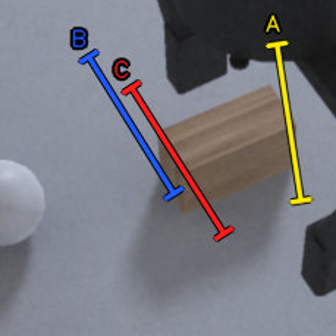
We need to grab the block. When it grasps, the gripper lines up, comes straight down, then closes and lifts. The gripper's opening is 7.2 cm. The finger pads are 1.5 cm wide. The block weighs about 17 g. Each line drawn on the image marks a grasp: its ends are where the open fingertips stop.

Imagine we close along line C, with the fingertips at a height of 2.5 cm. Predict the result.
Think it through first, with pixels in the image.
Open fingertips: (131, 87) and (223, 233)
Way in: clear.
The fingers overlap it by 0.4 cm from their tips.
Width at the pads: 2.0 cm
Once gripped, the pads press on it head-on.
Weight: about 17 g
Center of mass: (226, 149), 2.0 cm horizontally from the middle of where it's gripped
The pads can hold that.
Answer: It's held firmly, and lifts cleanly.
